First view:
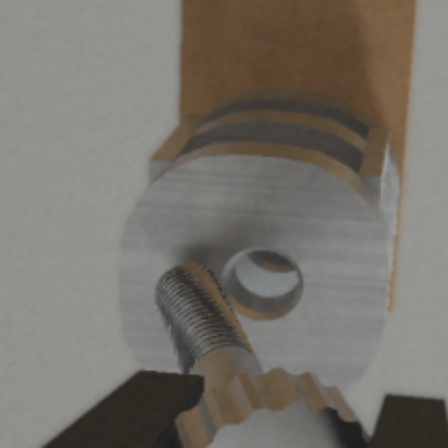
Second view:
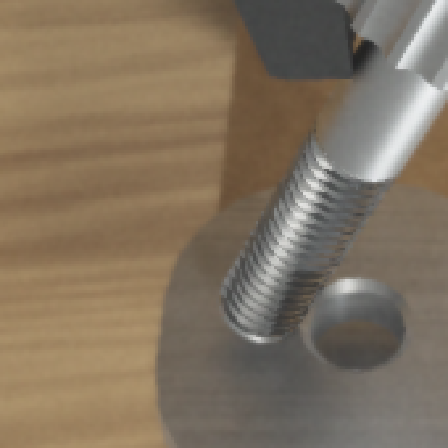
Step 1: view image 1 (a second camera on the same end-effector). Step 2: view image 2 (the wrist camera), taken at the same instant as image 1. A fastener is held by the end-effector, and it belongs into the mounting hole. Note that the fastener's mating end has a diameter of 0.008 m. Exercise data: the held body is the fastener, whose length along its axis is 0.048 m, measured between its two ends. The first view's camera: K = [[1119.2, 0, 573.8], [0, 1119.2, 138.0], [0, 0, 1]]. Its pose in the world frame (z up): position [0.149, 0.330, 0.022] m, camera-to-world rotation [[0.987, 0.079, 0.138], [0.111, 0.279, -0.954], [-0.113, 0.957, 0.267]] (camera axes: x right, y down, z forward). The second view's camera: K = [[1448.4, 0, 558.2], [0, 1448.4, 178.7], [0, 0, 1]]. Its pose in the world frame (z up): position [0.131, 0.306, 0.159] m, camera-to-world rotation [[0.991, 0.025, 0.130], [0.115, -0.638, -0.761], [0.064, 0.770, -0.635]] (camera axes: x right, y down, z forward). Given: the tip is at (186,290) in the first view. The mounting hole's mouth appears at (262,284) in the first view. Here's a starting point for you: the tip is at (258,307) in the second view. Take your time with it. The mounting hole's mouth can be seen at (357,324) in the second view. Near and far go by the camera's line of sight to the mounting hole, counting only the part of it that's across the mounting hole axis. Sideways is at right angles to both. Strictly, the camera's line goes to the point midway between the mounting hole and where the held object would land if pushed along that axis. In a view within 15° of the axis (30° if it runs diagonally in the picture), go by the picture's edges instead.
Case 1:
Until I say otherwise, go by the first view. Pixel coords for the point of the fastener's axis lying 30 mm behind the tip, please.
(236,404)
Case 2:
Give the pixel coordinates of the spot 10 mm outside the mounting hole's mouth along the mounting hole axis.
(249,317)
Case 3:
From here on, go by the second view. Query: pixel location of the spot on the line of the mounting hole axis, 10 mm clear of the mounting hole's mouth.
(359,259)
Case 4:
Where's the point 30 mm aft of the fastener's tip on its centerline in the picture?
(389,95)
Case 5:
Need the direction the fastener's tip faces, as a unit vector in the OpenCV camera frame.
[-0.47, 0.60, 0.65]
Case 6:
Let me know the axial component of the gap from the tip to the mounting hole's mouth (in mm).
3 mm
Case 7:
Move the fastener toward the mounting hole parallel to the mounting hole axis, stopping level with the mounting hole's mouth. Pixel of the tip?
(260,325)
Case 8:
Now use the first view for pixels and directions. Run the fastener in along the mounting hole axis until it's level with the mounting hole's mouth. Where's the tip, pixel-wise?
(191,281)
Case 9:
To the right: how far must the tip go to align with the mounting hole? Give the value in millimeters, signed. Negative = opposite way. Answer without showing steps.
8
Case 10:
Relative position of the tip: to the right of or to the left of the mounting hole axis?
Left
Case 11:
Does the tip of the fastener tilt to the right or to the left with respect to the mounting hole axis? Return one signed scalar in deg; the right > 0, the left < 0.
-20
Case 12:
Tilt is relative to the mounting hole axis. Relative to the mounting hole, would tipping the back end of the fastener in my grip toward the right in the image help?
No
